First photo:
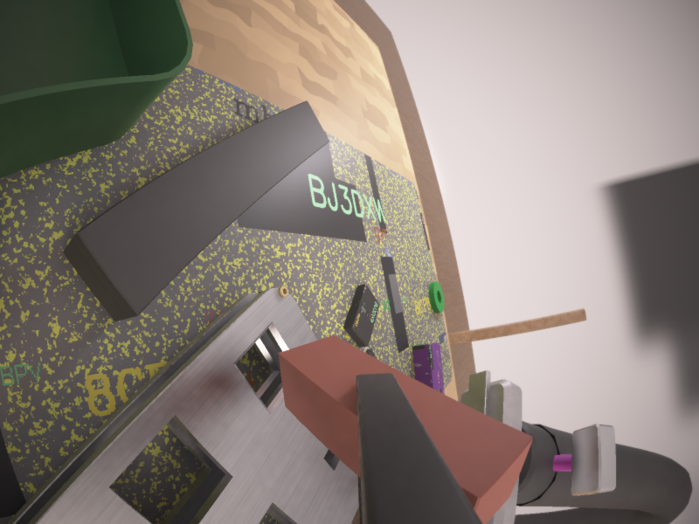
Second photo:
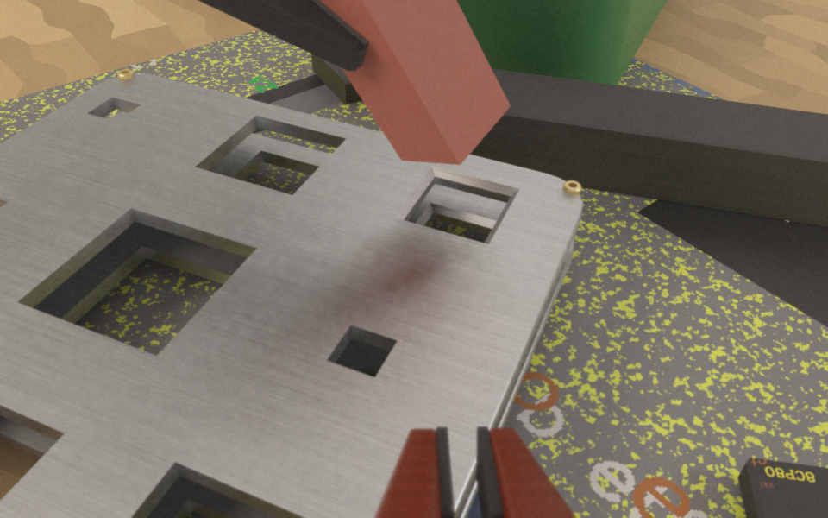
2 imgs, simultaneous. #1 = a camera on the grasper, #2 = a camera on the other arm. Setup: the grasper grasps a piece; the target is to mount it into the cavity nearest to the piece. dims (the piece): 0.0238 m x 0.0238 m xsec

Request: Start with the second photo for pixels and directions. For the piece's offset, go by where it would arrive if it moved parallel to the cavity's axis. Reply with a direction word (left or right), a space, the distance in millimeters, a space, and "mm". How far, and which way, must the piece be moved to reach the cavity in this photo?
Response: right 2 mm

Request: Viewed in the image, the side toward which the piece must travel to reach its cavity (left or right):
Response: Right

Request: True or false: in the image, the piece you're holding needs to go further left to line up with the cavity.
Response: False

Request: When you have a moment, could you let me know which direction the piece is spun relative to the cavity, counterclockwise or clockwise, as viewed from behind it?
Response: Clockwise

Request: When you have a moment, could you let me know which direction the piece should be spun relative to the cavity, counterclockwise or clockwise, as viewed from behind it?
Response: Counterclockwise

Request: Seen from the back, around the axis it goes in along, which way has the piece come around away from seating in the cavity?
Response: Clockwise

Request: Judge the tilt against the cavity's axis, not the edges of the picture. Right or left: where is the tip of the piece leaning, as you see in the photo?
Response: right

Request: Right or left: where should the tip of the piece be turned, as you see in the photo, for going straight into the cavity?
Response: left
